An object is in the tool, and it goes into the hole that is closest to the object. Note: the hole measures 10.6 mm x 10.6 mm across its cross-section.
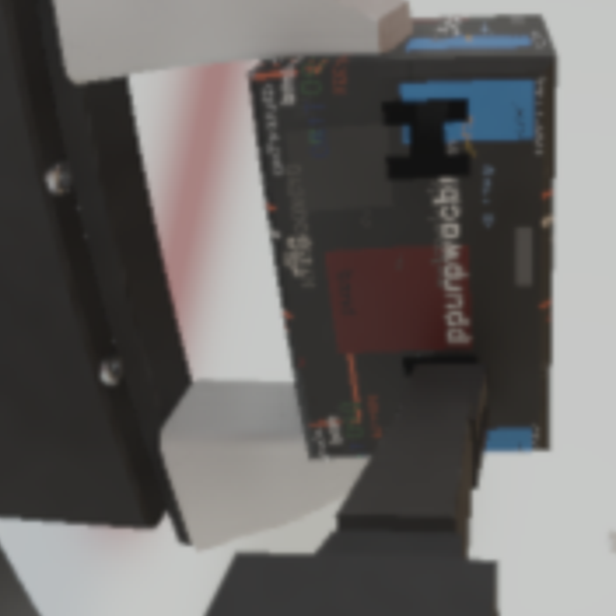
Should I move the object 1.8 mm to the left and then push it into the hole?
No. Swing the object's back end 6 deg to the right and 7 deg further from the camera, pivoting on its tip. Then make that move, and push it straight in.
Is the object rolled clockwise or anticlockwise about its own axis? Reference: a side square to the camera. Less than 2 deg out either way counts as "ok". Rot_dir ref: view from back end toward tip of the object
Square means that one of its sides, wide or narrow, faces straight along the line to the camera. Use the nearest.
Anticlockwise
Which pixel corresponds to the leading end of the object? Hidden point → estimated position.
(453, 395)
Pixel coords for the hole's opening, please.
(441, 387)
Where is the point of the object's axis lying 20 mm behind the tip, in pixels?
(433, 467)
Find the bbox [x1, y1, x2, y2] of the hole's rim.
[403, 354, 479, 418]
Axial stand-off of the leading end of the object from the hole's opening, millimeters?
1.2 mm
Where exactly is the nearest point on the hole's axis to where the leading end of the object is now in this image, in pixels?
(441, 391)
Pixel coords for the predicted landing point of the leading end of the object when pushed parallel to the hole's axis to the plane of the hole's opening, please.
(453, 390)
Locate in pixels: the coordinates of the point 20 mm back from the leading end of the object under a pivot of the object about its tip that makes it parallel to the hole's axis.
(449, 483)
